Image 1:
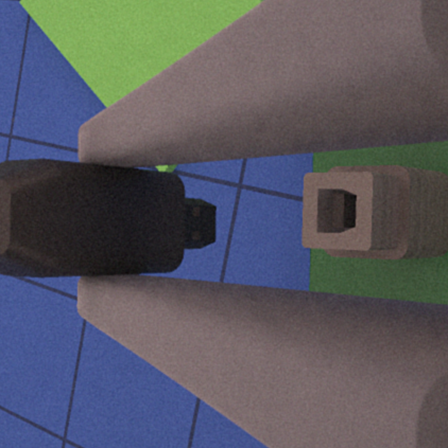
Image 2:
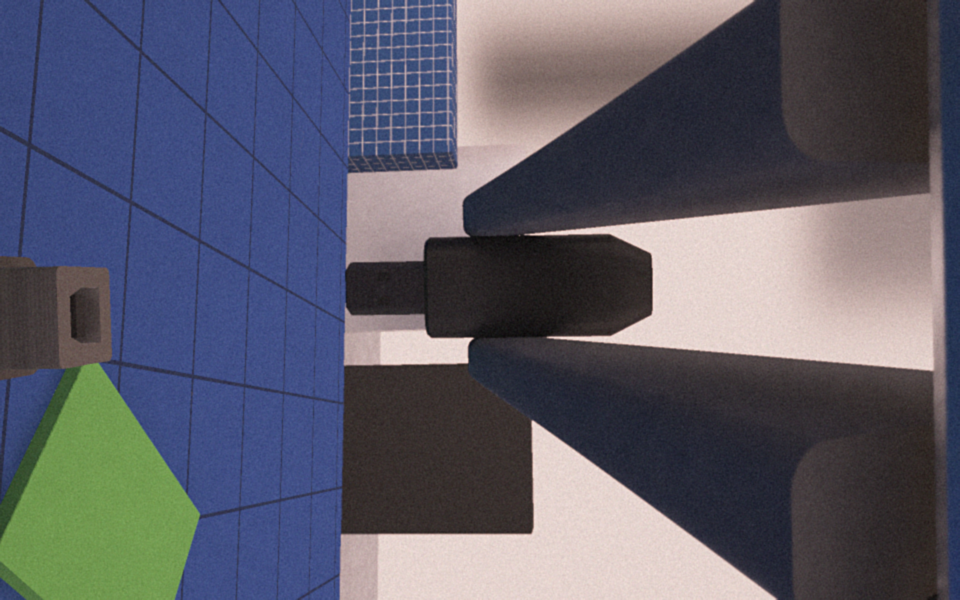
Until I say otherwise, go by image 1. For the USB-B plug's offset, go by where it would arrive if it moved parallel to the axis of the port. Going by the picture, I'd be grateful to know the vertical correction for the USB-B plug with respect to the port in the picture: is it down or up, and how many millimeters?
Up, 3.0 mm
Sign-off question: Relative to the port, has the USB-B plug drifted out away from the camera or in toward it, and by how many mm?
Out away from the camera, 5.3 mm
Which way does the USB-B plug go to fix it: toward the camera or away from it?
Toward the camera, 5.3 mm.
